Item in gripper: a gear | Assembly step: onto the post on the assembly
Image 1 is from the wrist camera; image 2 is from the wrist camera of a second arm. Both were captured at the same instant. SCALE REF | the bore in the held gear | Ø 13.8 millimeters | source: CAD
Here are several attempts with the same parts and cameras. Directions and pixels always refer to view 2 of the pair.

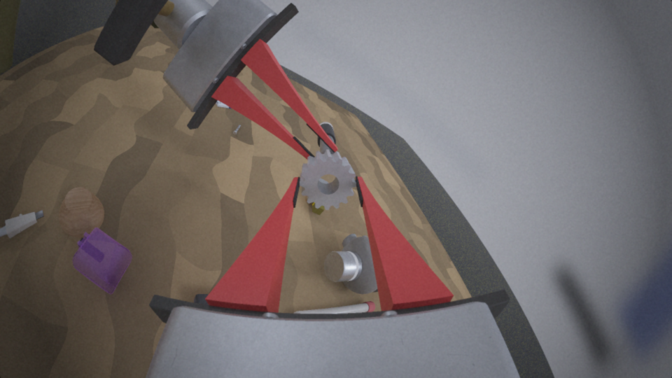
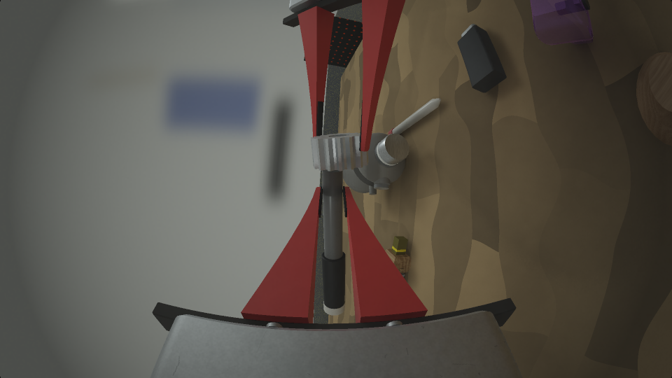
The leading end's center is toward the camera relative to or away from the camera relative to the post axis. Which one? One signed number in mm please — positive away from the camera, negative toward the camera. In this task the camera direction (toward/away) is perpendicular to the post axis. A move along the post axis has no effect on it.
3

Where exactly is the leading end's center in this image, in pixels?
[341, 164]

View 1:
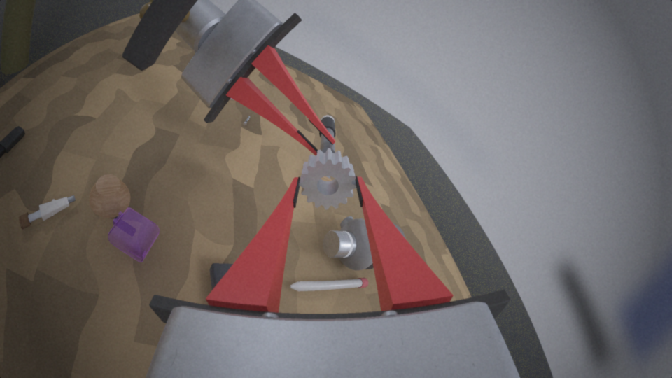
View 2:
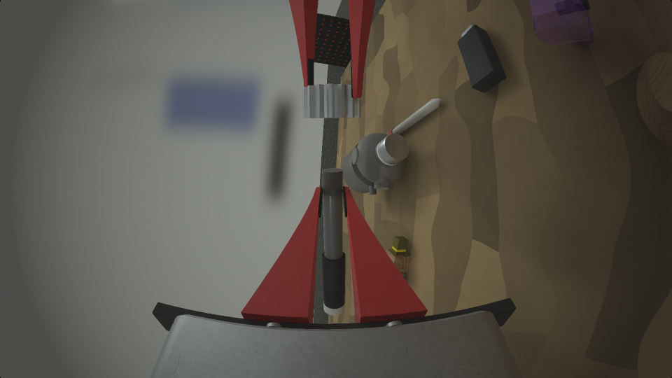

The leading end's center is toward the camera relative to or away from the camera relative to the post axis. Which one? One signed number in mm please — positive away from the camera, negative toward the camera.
0

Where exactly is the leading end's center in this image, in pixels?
[331, 117]

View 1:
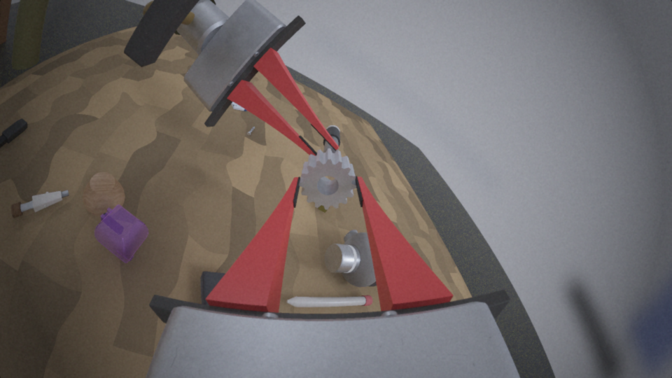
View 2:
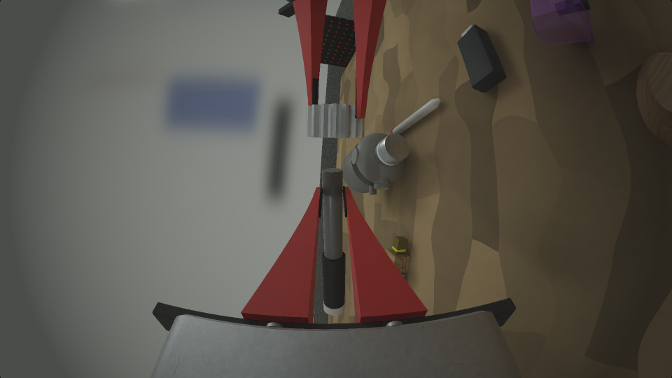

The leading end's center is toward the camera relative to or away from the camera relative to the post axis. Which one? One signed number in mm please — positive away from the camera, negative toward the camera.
0

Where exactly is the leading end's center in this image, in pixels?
[335, 137]

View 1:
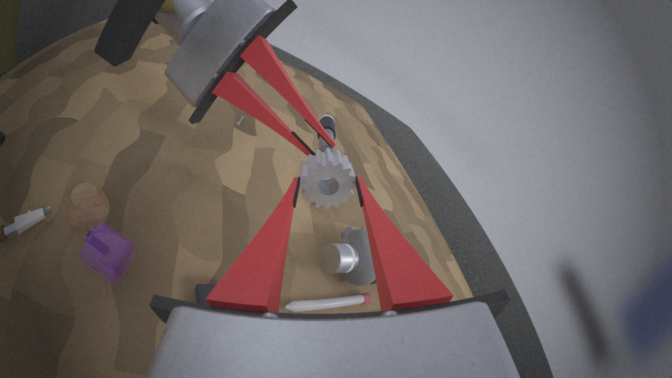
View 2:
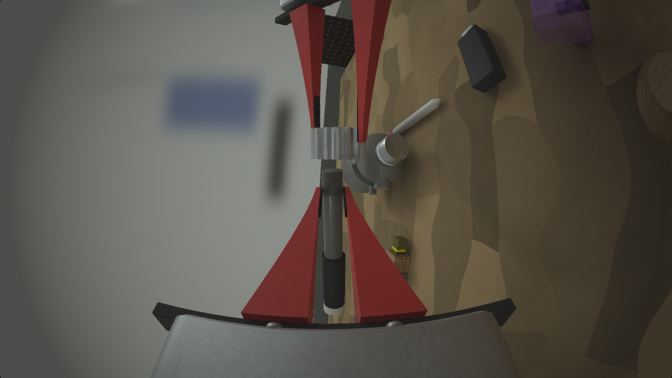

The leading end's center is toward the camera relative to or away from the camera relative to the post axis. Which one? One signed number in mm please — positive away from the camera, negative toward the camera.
4

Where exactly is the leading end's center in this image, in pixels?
[338, 157]

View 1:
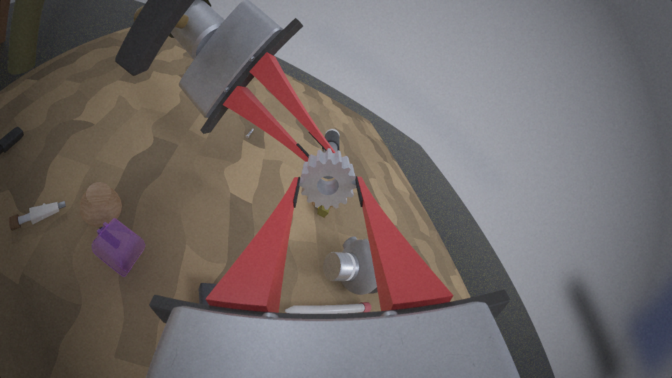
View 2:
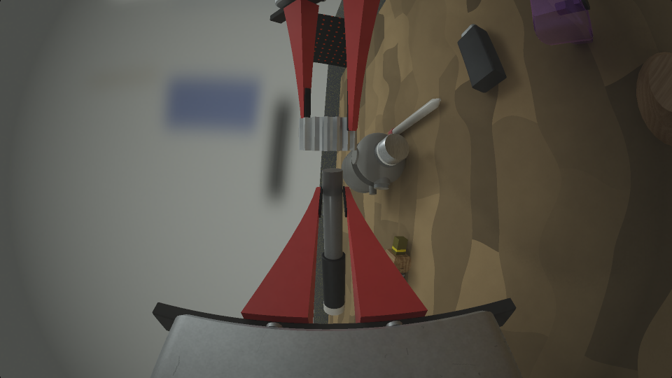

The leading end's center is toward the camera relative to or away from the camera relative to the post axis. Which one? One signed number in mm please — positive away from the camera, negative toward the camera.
-3

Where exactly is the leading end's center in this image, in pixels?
[327, 149]
